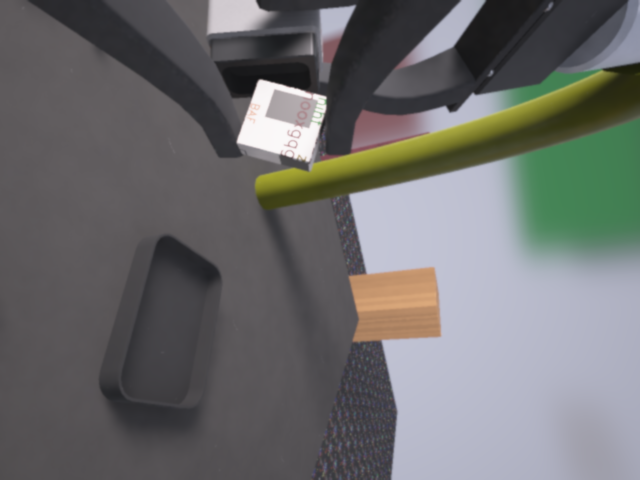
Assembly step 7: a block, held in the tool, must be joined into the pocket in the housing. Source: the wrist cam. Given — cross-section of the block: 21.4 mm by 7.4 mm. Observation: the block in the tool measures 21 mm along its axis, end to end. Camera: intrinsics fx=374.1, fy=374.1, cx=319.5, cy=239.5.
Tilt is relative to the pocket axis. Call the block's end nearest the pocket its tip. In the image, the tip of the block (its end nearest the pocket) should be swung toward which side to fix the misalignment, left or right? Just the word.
left

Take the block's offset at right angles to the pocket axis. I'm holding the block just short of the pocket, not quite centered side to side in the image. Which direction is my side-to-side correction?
Leftward.

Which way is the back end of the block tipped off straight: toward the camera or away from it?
The back end is tipped away from the camera.

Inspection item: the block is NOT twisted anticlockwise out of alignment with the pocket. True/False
True

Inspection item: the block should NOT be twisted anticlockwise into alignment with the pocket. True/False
False

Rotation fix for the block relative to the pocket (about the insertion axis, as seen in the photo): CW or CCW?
CCW

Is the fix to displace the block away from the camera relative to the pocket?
Yes
